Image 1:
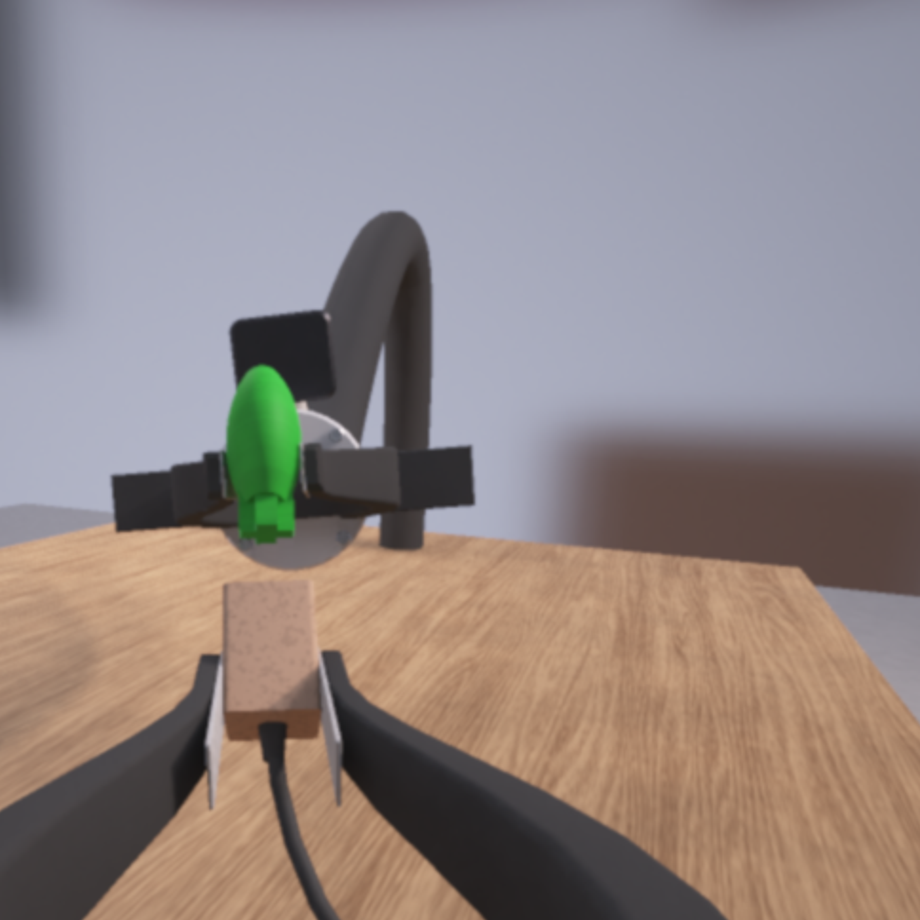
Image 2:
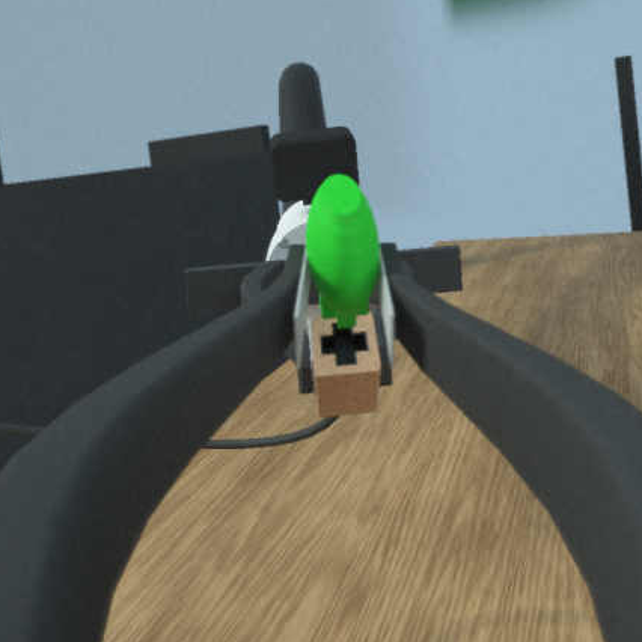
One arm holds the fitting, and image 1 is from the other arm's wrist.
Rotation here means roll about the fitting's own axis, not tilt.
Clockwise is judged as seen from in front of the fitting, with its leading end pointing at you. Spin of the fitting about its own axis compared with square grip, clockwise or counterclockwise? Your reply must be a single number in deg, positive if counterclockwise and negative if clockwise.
-7
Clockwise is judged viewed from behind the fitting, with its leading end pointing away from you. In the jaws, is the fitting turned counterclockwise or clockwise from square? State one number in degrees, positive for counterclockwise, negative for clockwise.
7
